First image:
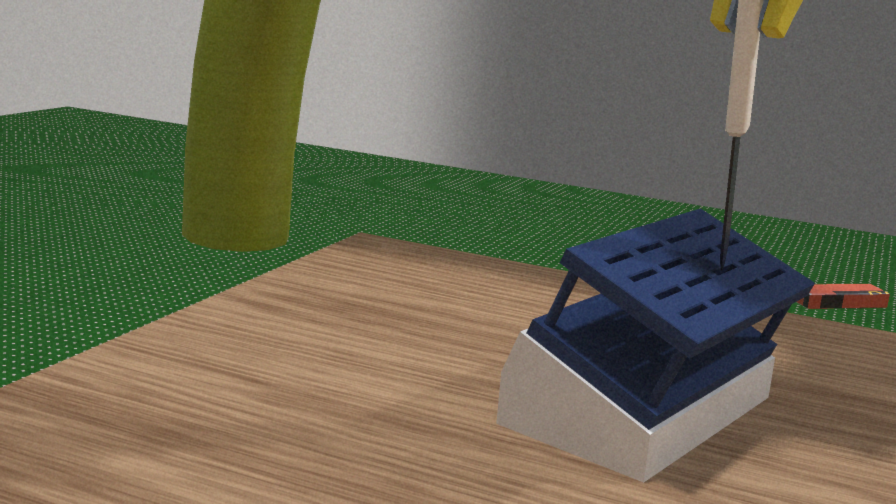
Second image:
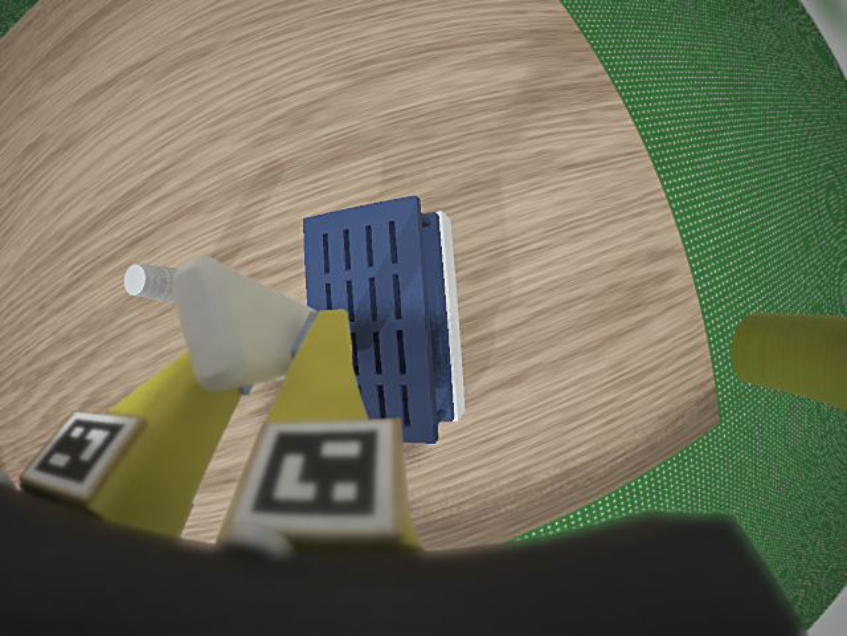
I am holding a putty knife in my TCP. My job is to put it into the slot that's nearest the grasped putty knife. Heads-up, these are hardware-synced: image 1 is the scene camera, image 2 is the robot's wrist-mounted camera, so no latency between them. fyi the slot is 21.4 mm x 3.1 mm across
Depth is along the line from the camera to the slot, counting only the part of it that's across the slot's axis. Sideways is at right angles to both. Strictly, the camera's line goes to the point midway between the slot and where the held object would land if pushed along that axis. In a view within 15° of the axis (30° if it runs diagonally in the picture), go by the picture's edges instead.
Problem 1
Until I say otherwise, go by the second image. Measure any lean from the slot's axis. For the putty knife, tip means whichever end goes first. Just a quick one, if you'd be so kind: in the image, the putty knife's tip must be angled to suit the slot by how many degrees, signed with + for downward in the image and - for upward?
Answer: -2.7°
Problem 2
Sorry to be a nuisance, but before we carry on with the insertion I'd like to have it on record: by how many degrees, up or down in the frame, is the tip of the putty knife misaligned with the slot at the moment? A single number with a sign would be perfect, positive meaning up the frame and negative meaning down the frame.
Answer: -2.7°
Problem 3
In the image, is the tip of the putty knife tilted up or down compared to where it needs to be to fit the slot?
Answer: down
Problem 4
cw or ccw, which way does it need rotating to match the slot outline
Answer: cw
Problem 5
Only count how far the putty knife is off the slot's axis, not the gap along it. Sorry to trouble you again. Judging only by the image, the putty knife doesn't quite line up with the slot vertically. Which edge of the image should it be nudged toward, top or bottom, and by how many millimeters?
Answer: Bottom, 3.9 mm
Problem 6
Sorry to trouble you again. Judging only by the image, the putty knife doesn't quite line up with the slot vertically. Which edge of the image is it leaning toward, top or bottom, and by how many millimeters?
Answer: Top, 3.9 mm
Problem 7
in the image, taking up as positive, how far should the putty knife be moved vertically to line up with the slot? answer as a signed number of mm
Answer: -3.9 mm
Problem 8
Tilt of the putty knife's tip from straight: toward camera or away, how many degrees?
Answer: Away, 20.9°
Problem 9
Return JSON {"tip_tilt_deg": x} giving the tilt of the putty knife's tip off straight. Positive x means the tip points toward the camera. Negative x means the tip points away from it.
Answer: {"tip_tilt_deg": -20.9}
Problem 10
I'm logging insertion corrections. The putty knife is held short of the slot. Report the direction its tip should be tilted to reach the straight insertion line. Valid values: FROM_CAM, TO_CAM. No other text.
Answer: TO_CAM
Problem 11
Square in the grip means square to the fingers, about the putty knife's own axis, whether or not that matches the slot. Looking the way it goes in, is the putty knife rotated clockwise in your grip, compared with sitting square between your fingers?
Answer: No
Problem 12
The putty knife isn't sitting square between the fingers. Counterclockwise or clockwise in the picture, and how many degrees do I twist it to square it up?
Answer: Clockwise, 18.8°
